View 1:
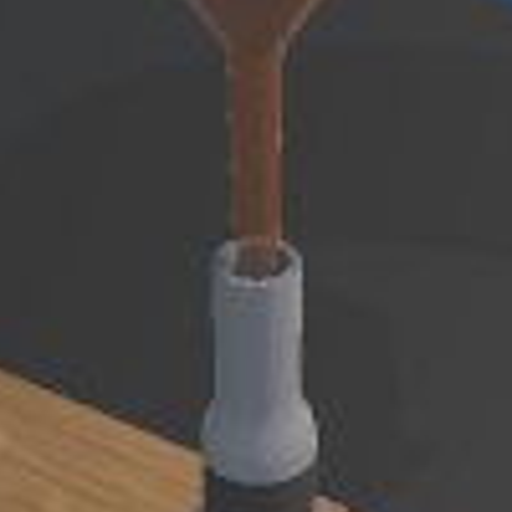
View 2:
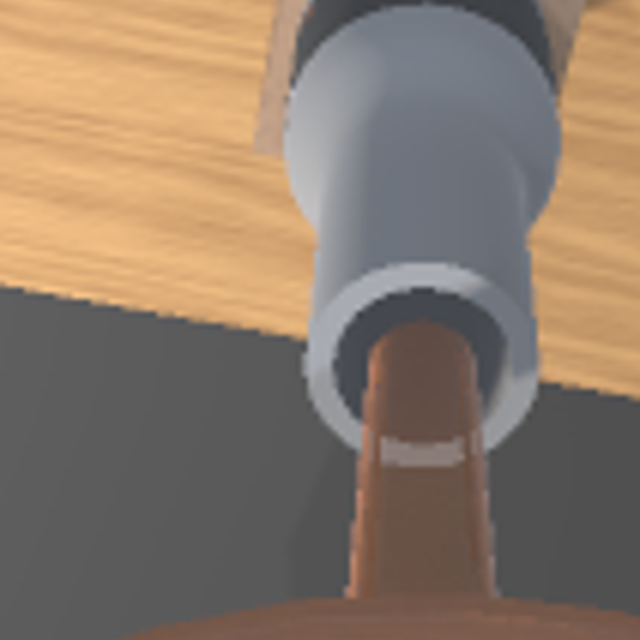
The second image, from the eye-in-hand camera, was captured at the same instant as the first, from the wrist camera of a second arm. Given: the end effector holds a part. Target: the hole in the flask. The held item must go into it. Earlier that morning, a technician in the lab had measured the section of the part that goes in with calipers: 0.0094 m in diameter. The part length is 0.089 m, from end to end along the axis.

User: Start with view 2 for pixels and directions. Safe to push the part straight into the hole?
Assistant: Yes. It's lined up and straight, so slide it straight in.
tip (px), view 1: [256, 260]
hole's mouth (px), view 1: [256, 261]
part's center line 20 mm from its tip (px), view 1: [255, 160]
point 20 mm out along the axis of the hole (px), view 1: [255, 160]
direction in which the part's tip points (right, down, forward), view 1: [-0.02, 0.71, 0.70]
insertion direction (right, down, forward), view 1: [-0.02, 0.71, 0.70]
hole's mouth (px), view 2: [422, 367]
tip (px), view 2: [422, 368]
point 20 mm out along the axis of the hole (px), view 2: [422, 512]
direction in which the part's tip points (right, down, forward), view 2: [0.00, -0.47, 0.88]
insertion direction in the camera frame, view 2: [0.00, -0.47, 0.88]
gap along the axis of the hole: 0.2 mm
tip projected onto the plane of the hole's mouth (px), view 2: [422, 367]
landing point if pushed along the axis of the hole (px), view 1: [256, 261]

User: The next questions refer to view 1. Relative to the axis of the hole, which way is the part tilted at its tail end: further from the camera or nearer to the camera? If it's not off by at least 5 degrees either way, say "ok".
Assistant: ok

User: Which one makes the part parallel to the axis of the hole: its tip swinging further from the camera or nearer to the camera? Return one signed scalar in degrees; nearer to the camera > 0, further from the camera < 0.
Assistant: 0
